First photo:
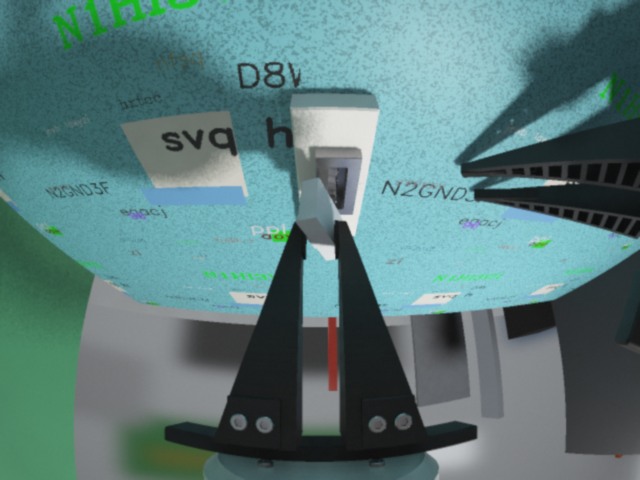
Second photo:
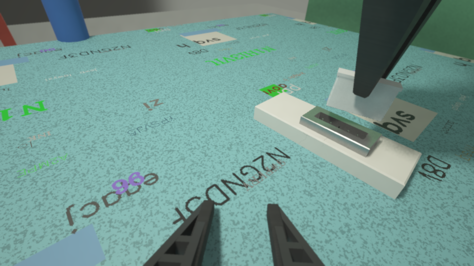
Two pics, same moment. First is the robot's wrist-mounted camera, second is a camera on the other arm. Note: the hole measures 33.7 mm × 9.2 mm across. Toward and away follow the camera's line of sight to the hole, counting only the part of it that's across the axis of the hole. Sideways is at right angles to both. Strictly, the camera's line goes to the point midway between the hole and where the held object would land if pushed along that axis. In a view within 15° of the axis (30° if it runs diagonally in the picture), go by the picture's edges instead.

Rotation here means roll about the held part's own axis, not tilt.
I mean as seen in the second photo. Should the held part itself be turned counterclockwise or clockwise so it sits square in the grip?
clockwise

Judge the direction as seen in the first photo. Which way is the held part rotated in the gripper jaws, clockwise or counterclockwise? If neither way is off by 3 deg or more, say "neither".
counterclockwise

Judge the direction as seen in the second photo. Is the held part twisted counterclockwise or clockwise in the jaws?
counterclockwise

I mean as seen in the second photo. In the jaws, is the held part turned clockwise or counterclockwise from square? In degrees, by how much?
counterclockwise, 22 deg
